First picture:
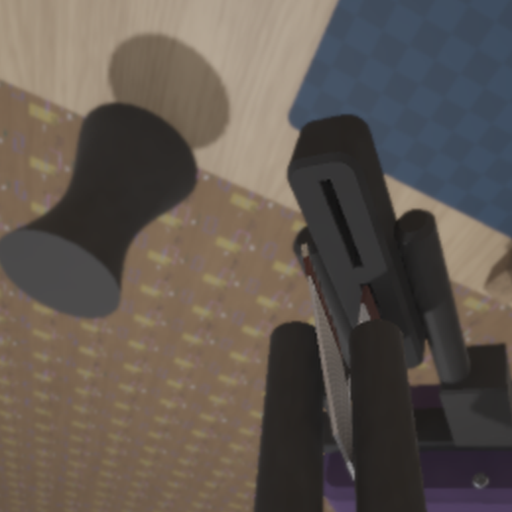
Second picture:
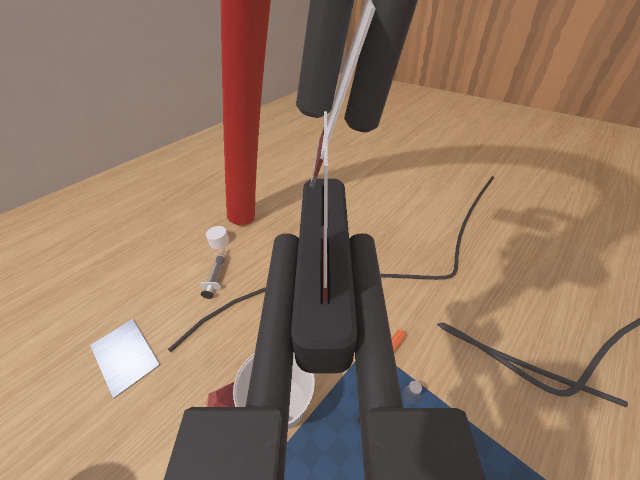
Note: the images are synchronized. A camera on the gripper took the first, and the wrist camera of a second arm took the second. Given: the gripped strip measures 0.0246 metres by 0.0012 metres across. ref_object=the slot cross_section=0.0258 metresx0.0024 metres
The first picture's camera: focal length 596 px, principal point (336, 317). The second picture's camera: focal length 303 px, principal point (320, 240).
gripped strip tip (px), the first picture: (319, 287)
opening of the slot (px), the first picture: (342, 226)
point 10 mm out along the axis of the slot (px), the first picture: (336, 257)
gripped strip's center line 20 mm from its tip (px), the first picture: (332, 356)
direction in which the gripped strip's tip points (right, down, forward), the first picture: [-0.14, -0.69, 0.71]
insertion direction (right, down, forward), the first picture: [0.15, -0.75, 0.64]
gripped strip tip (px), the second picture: (315, 167)
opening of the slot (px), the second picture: (324, 203)
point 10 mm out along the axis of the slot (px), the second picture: (324, 180)
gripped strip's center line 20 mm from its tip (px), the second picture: (334, 108)
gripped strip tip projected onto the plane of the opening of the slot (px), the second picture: (316, 206)
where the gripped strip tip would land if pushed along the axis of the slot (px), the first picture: (331, 235)
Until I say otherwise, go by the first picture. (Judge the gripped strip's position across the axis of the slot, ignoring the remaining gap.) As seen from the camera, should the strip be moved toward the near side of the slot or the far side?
near
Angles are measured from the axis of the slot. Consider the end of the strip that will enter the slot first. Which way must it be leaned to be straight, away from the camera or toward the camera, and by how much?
Toward the camera, 8.5°
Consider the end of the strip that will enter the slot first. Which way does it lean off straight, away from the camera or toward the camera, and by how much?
Away from the camera, 8.5°
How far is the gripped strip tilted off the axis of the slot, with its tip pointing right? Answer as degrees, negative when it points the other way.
-15.7
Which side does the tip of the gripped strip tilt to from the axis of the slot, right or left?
left
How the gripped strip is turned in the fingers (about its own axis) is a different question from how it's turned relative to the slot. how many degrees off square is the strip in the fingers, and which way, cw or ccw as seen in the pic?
13.1° ccw
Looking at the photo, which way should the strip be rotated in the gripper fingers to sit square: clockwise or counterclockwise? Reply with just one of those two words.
clockwise
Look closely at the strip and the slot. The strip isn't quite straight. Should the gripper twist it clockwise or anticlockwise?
anticlockwise
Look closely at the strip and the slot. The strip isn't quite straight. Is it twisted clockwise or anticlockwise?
clockwise
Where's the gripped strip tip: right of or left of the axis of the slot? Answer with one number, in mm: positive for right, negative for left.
-2.0
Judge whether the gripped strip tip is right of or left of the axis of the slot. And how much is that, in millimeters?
2.0 mm left
